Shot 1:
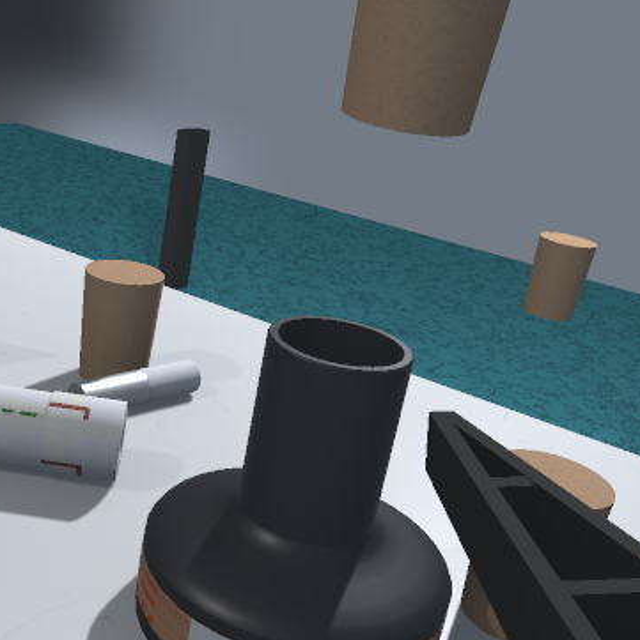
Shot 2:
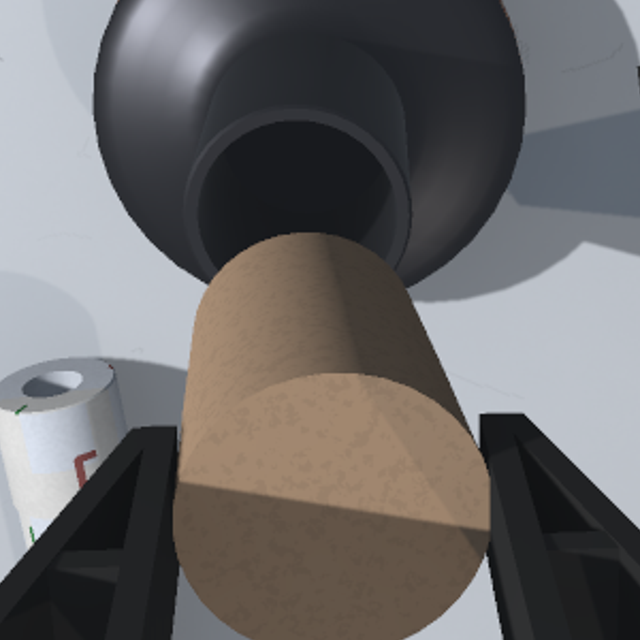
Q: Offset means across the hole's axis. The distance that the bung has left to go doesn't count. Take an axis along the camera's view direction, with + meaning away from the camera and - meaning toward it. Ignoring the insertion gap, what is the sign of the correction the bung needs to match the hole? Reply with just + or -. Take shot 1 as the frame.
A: +
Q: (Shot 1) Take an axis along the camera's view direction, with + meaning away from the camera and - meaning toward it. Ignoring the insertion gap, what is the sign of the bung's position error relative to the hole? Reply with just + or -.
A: -
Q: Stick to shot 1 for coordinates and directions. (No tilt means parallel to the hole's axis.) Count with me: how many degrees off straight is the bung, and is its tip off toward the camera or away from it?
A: 5 degrees, away from the camera.
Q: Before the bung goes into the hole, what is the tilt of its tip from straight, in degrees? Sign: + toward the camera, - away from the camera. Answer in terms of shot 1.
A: -5°
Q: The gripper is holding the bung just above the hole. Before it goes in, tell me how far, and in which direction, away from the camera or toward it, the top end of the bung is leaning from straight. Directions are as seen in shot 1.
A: 5 degrees, toward the camera
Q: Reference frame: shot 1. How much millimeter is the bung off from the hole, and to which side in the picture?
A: 3 mm to the right
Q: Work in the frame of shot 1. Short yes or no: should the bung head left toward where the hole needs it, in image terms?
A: Yes
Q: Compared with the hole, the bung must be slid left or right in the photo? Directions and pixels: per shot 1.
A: Left
